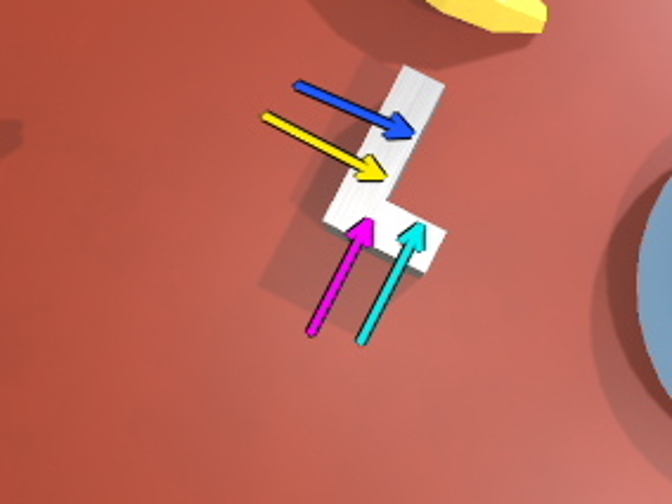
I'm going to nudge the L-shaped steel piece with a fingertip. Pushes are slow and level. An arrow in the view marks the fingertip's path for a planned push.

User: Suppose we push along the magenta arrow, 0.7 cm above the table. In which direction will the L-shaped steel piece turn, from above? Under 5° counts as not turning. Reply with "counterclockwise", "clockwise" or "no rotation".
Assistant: no rotation
